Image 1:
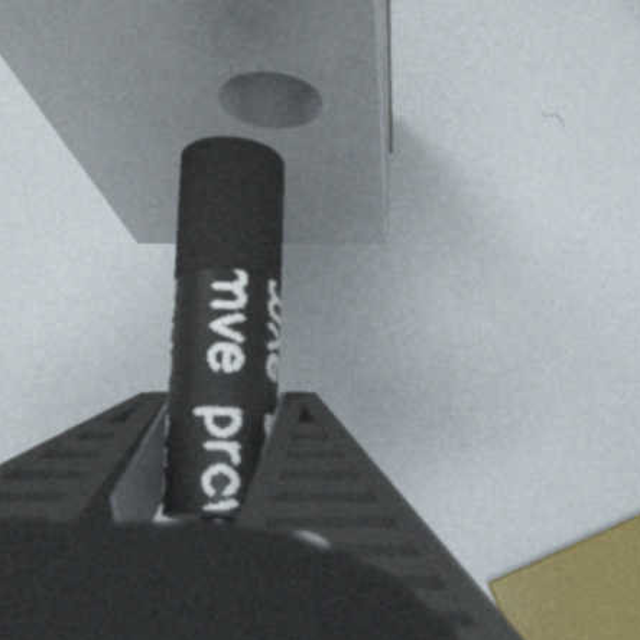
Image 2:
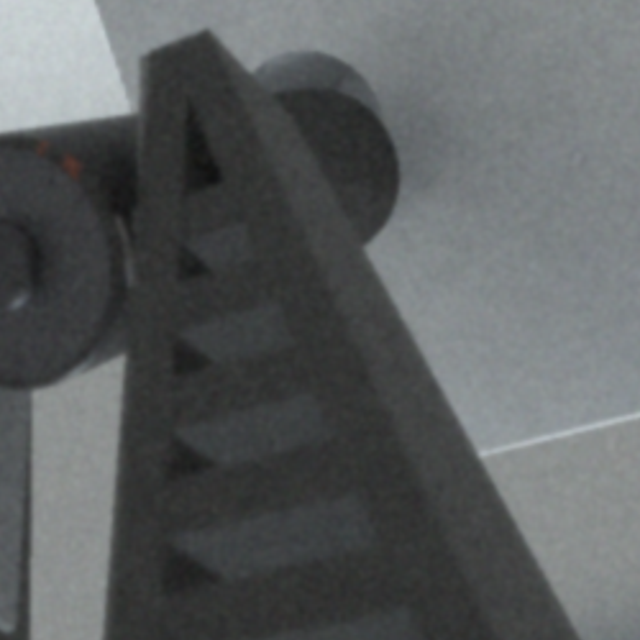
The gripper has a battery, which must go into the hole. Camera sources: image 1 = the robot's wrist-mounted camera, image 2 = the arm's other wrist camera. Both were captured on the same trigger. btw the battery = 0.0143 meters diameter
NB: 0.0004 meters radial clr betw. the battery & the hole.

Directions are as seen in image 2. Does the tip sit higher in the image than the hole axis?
No
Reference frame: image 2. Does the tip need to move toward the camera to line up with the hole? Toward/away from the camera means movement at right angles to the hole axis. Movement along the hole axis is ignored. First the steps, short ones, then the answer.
Image 2: tip at [318, 173], hole at [305, 133]
Image 1: tip at [233, 160], hole at [271, 101]
Let g be the gap along the axis, d the offset away from image 2's camera, and s the offset downward in image 2
s ≈ 3.6 mm
In image 2 it looks -0.4 mm out along the axis: 0.36 g + 0.93 d - 0.03 s = -0.4
In image 1 it looks 8.1 mm out along the axis: 0.86 g - 0.04 d - 0.51 s = 8.1
Solving: g = 11.3 mm, d = -4.7 mm
Final answer: No
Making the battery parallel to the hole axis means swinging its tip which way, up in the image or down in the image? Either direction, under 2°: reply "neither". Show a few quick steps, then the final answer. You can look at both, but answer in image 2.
Tip at [318, 173]
30 mm back along its center line: [163, 218]
If it were straight, that would be at [163, 218]
The difference has a component of 0.0 px up in the image
At about 15.16 px/mm, that's 0.0 / 15.16 = 0.0 mm
Its tail end leans asin(0.0 / 30) = 0° that way
Final answer: neither
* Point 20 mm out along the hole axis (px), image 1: [266, 229]
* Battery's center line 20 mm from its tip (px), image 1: [227, 296]
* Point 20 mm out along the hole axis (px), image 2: [217, 152]
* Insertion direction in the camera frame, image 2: [0.42, -0.08, 0.90]
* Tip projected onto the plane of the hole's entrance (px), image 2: [362, 160]
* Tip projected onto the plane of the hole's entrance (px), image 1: [236, 86]
